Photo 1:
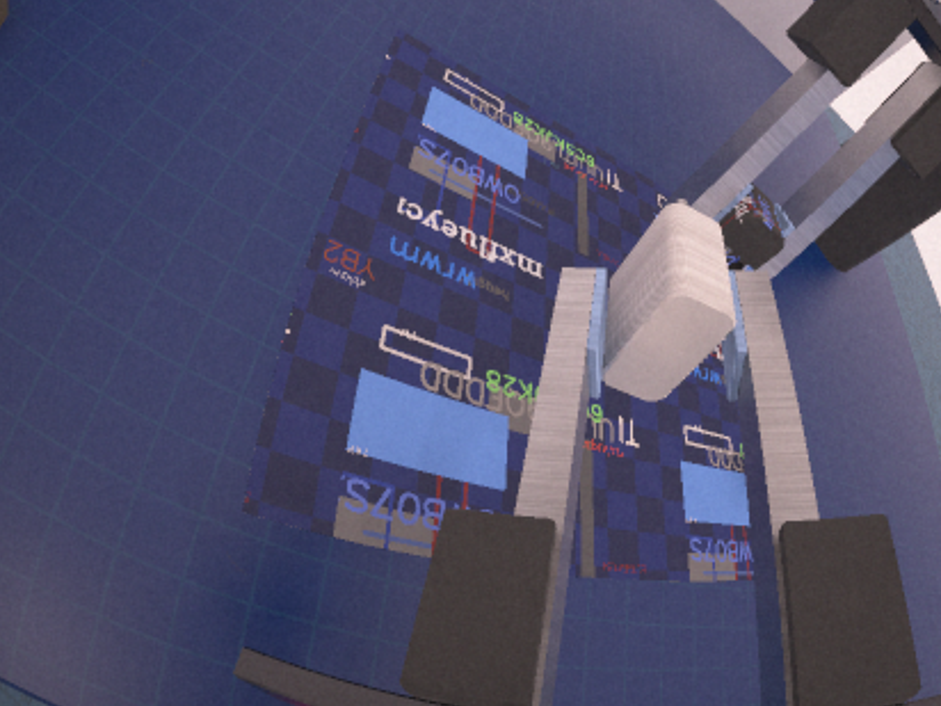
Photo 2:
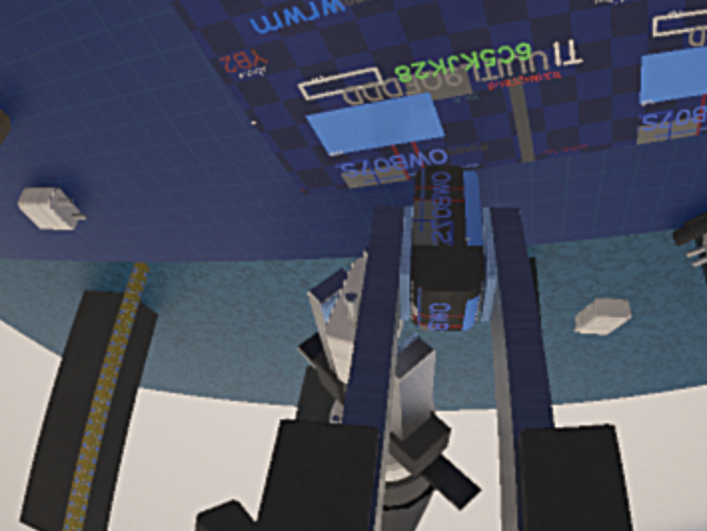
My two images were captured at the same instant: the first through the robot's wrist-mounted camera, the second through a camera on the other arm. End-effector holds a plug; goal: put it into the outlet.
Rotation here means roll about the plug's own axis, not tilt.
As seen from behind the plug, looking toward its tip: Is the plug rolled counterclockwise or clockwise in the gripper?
Clockwise

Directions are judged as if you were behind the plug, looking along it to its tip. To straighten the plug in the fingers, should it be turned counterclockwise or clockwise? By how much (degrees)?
30° counterclockwise

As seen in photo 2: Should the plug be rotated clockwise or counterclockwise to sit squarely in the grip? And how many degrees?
30° clockwise

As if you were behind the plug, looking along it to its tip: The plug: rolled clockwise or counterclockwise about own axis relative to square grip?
Clockwise
